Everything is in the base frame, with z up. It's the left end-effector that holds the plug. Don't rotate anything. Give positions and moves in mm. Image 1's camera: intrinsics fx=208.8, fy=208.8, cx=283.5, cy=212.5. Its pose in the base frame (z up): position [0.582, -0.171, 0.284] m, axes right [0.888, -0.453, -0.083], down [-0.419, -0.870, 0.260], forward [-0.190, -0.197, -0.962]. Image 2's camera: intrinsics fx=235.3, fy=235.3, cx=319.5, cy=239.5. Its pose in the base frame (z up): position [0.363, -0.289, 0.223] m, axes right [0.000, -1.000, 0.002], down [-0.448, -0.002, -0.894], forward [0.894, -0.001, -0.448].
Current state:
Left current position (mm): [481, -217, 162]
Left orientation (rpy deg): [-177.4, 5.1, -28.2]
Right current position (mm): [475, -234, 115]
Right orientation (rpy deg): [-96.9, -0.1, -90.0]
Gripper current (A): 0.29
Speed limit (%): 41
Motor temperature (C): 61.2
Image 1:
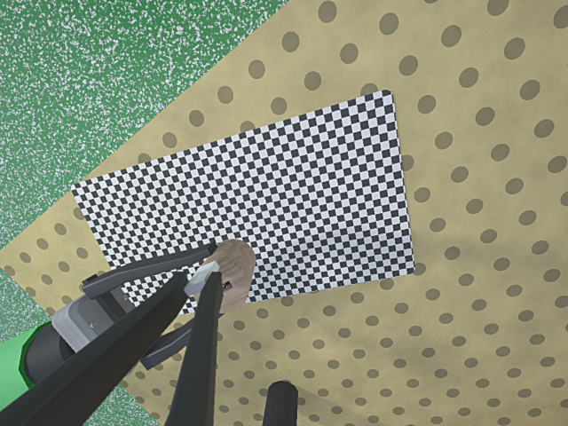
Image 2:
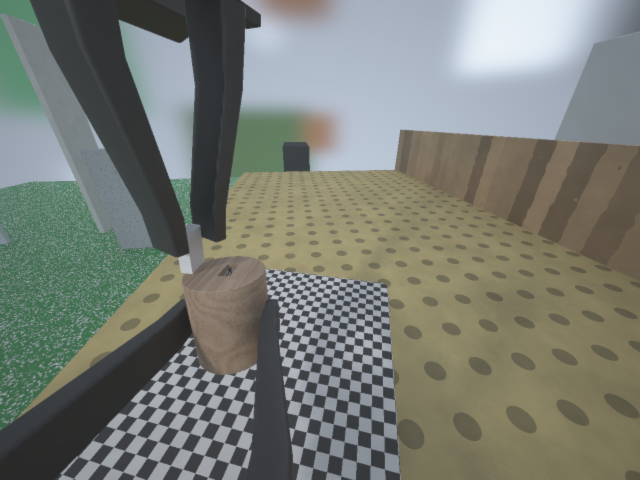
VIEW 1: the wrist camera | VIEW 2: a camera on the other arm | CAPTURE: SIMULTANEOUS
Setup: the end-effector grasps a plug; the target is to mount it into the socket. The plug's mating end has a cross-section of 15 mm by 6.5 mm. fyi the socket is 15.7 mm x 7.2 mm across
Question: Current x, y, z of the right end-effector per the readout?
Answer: [475, -234, 115]

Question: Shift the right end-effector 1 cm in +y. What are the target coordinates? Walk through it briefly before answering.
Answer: Now at [475, -234, 115]
Move by [0, 10, 0]
x: 475 + 0 = 475
y: -234 + 10 = -224
z: 115 + 0 = 115
So: [475, -224, 115]

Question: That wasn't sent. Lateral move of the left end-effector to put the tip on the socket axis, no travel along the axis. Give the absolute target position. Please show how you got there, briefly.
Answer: Now at [481, -217, 162]
Move by [-1, -21, 0]
x: 481 - 1 = 480
y: -217 - 21 = -238
z: 162 + 0 = 162
So: [480, -238, 162]
